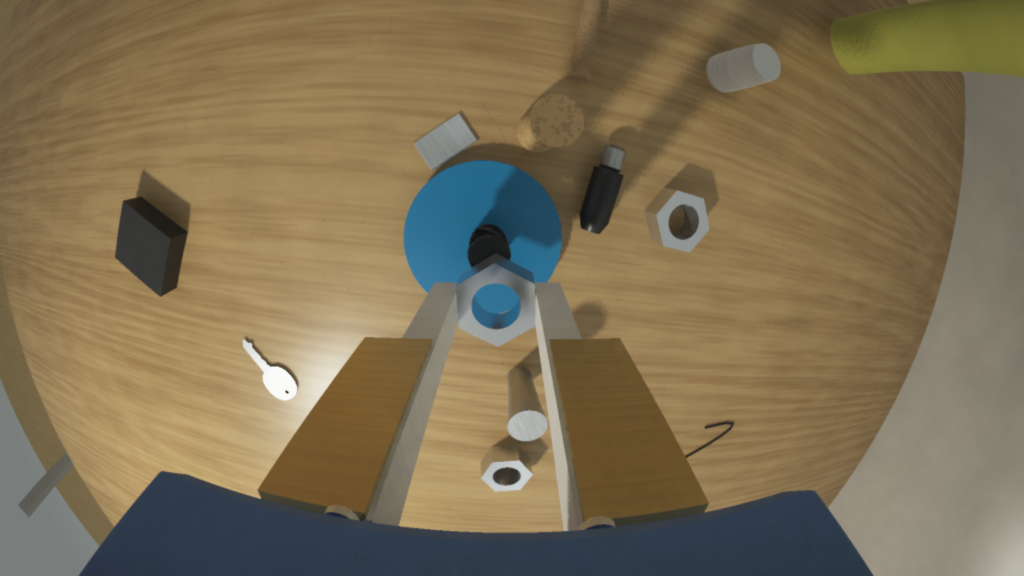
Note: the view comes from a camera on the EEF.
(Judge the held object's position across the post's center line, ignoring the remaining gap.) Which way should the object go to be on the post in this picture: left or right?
left
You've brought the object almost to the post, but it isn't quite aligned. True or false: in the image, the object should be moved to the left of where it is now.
True
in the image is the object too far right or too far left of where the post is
too far right
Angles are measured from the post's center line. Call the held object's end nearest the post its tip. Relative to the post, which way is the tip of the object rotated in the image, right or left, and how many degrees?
Right, 4 degrees
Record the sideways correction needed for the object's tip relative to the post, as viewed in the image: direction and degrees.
Left, 4°
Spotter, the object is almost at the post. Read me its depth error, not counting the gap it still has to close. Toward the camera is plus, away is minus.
-16.4 mm
